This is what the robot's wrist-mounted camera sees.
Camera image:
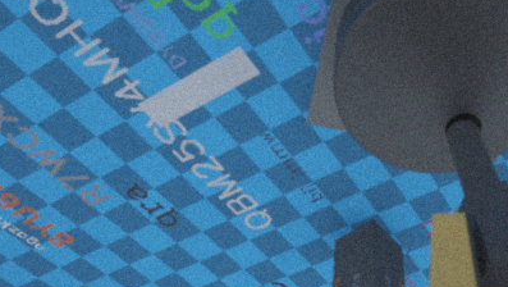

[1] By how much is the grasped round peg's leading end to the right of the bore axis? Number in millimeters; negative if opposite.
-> -0.7
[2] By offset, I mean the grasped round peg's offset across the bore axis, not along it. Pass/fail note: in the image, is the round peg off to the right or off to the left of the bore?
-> Off to the left
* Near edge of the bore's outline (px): [459, 113]
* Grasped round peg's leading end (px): [462, 135]
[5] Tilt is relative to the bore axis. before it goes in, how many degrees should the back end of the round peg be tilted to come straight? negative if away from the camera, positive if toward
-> -2°
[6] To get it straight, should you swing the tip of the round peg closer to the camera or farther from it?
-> closer
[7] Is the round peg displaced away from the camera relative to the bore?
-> Yes
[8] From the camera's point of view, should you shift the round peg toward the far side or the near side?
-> The near side
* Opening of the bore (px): [463, 128]
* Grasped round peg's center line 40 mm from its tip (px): [497, 230]
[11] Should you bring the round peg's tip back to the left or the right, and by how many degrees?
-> The right, 4°
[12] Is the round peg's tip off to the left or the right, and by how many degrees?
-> The left, 4°
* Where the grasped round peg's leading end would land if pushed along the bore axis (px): [461, 132]
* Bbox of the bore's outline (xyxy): [444, 112, 481, 143]
